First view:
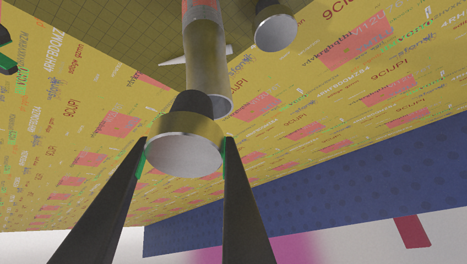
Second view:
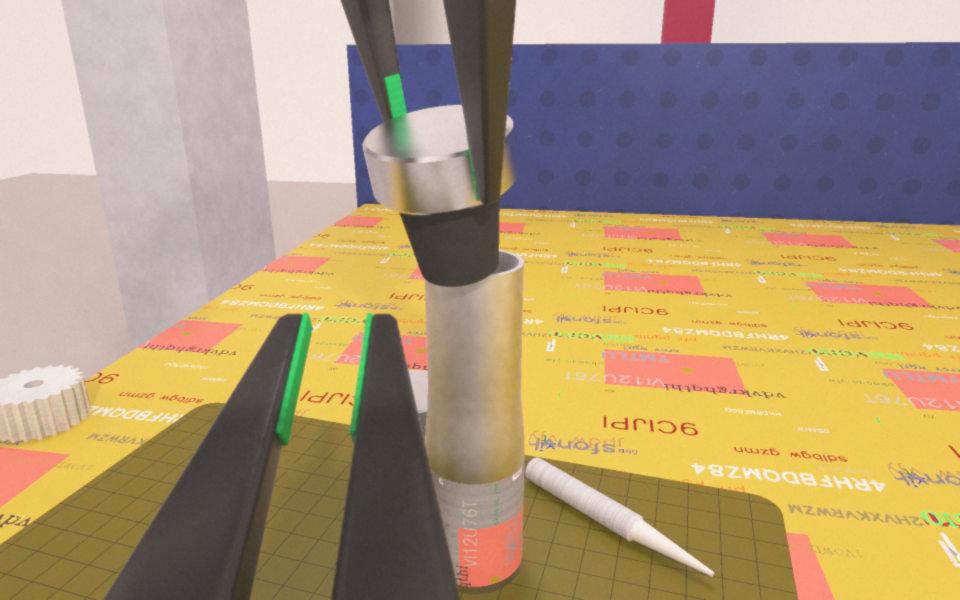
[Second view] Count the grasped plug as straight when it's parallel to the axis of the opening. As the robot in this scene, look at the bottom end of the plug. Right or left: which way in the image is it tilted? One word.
right
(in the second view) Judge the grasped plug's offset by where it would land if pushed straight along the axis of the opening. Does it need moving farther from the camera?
Yes.
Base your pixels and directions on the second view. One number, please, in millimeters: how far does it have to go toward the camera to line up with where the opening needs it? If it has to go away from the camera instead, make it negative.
-15.8 mm
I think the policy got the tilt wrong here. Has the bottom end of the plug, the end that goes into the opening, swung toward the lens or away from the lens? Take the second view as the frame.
away
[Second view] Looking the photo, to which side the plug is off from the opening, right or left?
Left
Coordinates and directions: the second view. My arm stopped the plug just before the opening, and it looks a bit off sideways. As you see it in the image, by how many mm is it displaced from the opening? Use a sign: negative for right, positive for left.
+4.8 mm
